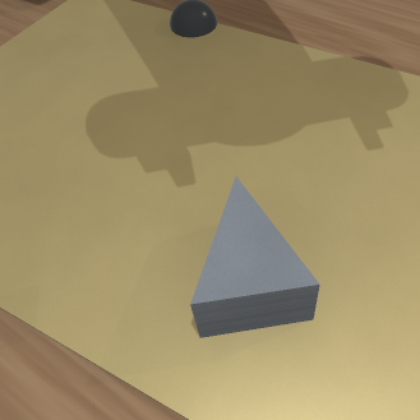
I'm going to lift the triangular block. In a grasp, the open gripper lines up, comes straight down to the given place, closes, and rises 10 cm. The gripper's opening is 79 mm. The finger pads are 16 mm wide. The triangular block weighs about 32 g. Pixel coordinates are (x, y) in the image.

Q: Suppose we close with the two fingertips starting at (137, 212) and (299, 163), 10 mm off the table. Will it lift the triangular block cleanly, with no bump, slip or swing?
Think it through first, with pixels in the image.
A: Way in: clear.
Between the pads: nothing. They close 4 mm to the side of it.
Answer: No
